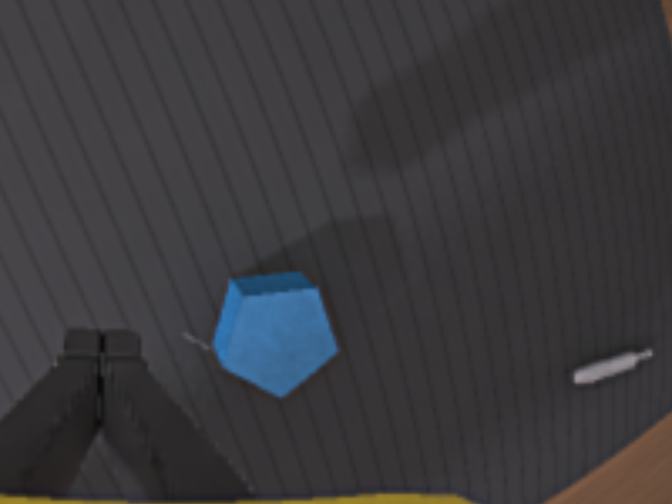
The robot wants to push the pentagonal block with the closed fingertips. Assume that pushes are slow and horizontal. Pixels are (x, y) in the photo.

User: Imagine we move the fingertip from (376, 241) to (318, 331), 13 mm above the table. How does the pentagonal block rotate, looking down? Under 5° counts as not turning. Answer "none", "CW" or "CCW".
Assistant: CW

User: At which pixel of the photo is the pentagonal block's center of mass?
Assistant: (273, 330)

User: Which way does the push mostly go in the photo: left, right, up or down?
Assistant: down
